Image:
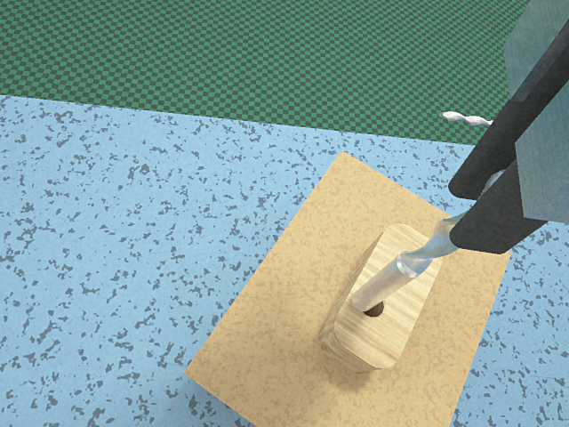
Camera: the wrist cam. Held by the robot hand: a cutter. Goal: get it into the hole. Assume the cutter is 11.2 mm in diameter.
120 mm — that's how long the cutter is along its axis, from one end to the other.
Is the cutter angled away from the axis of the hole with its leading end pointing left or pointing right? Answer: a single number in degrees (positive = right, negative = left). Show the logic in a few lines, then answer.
Leading end at [361, 300]
50 mm back along its center line: [406, 266]
If it were straight, that would be at [401, 271]
The difference has a component of 6.0 px right
At about 2.38 px/mm, that's 6.0 / 2.38 = 2.5 mm
Its back end leans asin(2.5 / 50) = 3° that way, so its leading end points left
=> -3
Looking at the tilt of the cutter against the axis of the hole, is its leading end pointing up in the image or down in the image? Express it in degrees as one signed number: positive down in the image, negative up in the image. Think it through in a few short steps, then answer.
Leading end at [361, 300]
50 mm back along its center line: [406, 266]
If it were straight, that would be at [401, 271]
The difference has a component of 5.4 px up in the image
At about 2.43 px/mm, that's 5.4 / 2.43 = 2.2 mm
Its back end leans asin(2.2 / 50) = 3° that way, so its leading end points down in the image
=> +3
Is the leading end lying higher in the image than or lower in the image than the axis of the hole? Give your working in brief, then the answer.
Leading end at [361, 300], hole at [372, 304]
Gap along the axis ≈ 1.6 mm
Pushed straight in, it lands at [360, 301]
Its miss has a component of 2.5 px up in the image
Scale that way ≈ 1.95 px/mm
Offset = 2.5 / 1.95 = 1.3 mm
=> Higher
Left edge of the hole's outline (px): [360, 304]
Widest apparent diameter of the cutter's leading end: 18 px
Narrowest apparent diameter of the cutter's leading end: 15 px
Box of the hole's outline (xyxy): [360, 292, 384, 316]
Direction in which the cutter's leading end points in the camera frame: [-0.19, 0.47, 0.86]
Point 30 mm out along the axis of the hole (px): [395, 289]
